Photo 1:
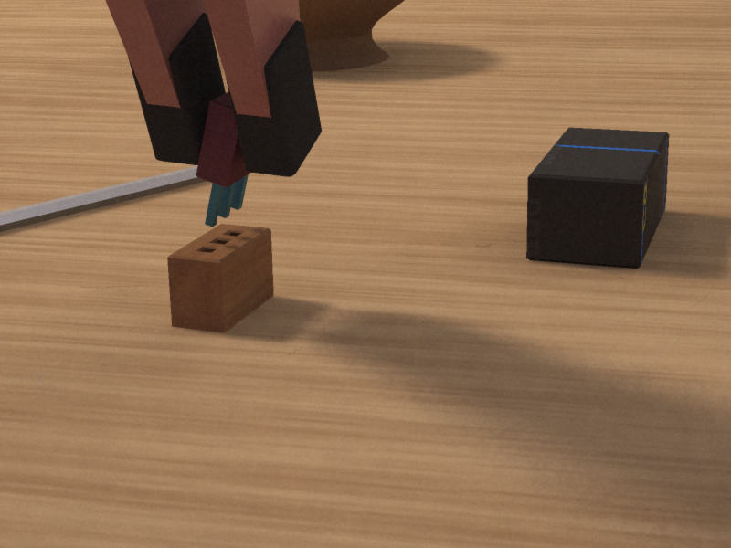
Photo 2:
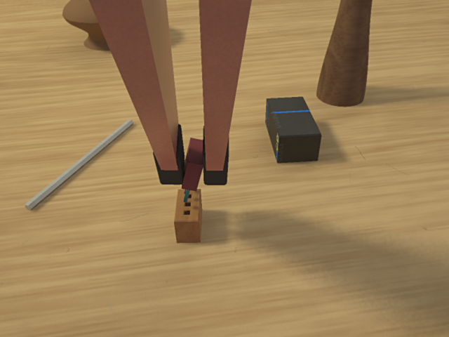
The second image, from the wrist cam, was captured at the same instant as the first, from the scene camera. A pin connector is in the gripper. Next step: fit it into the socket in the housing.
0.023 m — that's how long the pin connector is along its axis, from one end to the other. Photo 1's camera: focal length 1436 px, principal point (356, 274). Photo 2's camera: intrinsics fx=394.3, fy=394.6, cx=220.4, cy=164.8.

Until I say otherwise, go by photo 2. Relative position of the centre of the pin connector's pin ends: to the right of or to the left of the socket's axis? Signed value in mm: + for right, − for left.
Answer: 0
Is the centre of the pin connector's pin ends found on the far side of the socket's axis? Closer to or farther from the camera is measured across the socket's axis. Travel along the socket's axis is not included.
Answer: Yes
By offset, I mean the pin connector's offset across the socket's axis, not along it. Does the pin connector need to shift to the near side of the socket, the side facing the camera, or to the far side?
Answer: near
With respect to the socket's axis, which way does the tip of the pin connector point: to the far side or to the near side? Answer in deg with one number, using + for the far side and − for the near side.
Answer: 4
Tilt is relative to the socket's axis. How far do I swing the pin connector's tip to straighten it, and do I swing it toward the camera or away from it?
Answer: 4°, toward the camera
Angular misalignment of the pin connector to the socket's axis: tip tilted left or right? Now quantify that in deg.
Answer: 15° left
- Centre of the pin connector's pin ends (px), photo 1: (223, 215)
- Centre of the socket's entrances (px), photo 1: (220, 241)
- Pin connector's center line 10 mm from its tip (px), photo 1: (233, 164)
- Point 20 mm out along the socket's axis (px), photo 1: (214, 129)
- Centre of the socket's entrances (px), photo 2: (187, 203)
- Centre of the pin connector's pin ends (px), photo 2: (186, 192)
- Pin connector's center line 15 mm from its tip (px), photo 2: (192, 165)
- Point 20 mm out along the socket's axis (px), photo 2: (184, 166)
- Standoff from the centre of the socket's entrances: 4 mm
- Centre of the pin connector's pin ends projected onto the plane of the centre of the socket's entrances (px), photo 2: (186, 199)
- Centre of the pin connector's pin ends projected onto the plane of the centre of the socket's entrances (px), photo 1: (224, 235)
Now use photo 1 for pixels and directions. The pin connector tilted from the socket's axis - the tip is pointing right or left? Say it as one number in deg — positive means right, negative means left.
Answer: -13
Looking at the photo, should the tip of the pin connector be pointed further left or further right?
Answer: It should be pointed further right.
